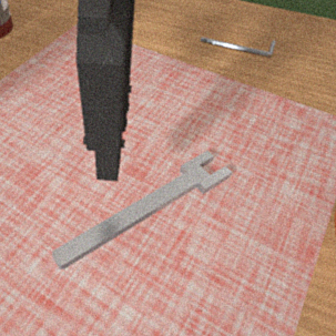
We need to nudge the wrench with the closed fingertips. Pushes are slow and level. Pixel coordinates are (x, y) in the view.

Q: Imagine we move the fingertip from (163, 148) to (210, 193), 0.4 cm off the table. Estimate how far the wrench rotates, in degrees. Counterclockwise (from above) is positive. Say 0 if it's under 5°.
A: -27
